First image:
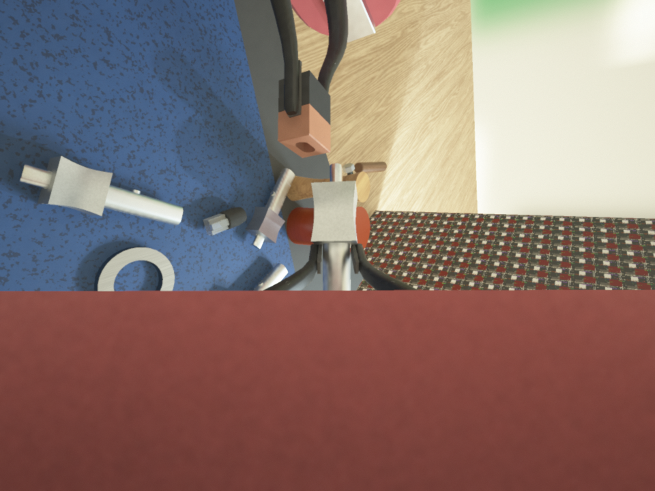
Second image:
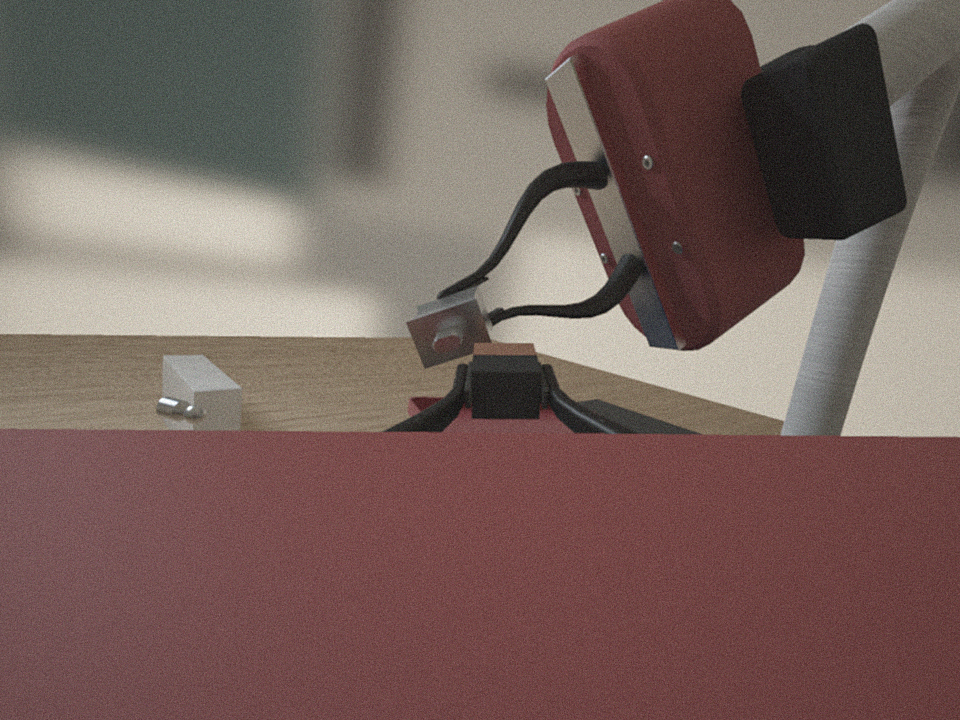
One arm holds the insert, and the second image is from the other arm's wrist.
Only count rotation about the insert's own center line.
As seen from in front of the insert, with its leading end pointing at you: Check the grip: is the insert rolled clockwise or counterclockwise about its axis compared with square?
Clockwise
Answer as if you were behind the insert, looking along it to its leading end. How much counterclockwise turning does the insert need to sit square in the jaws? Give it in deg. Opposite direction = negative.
-7
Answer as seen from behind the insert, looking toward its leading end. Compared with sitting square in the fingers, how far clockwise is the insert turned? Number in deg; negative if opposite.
-7
